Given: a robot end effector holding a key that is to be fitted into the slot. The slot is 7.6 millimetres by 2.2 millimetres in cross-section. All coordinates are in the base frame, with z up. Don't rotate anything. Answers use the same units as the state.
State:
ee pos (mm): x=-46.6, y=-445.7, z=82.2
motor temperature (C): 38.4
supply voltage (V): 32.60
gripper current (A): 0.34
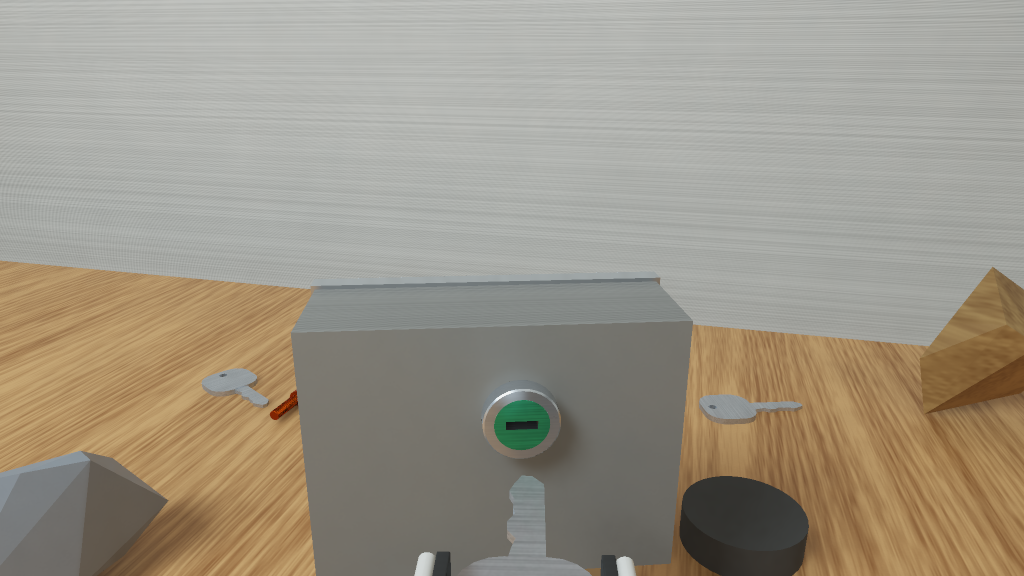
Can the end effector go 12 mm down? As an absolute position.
x=-46.6, y=-445.7, z=70.2
